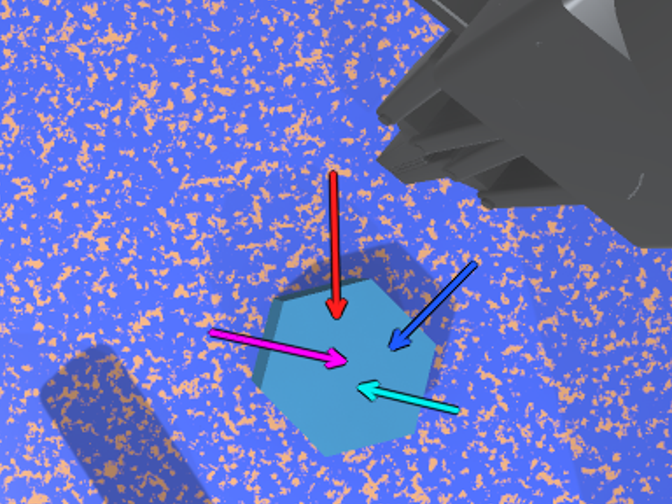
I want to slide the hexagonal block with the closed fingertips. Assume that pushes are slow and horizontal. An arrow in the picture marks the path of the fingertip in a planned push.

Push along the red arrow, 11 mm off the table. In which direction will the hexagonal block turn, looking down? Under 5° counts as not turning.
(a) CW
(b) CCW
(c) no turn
c
